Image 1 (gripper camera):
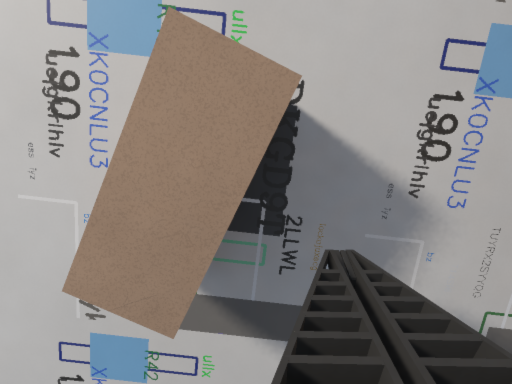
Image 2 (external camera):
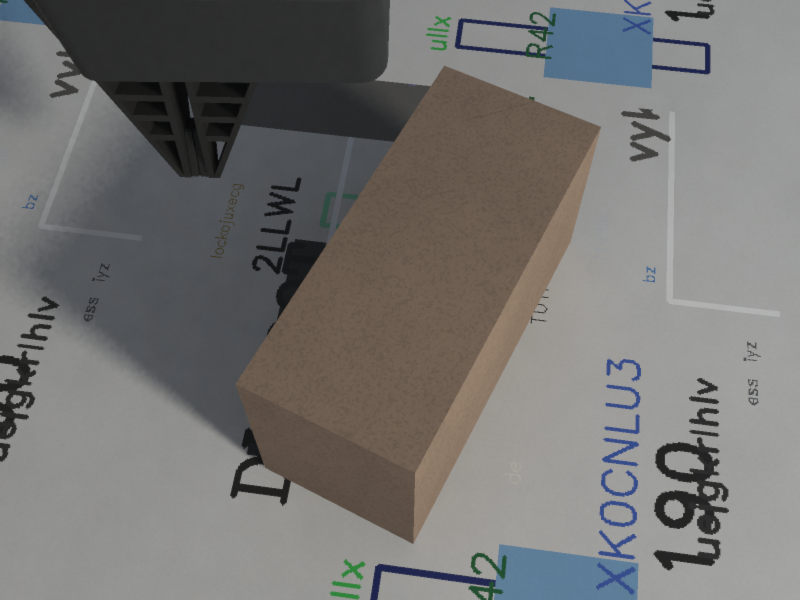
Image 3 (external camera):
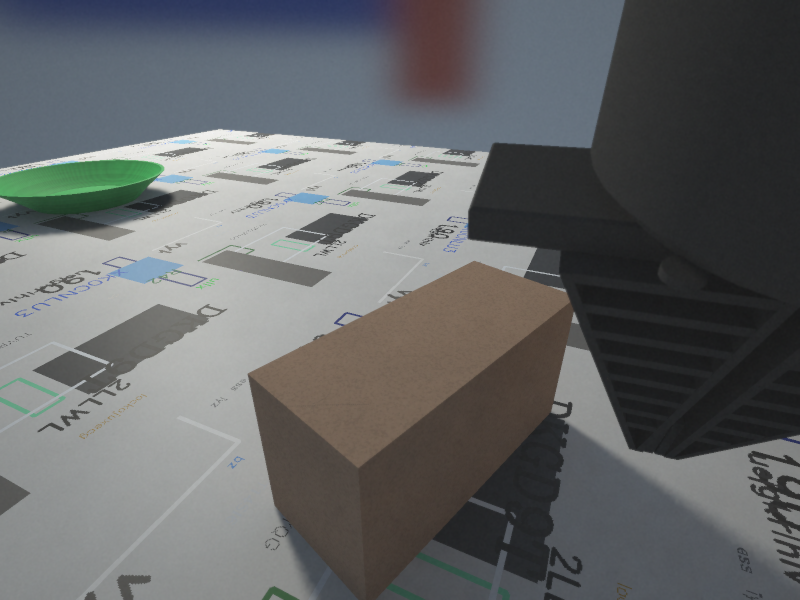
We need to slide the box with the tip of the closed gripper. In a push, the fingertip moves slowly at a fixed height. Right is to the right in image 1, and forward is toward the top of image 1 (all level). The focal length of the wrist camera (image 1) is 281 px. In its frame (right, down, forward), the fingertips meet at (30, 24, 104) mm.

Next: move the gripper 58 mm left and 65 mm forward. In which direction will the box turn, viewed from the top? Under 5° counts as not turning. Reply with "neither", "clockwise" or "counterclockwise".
counterclockwise
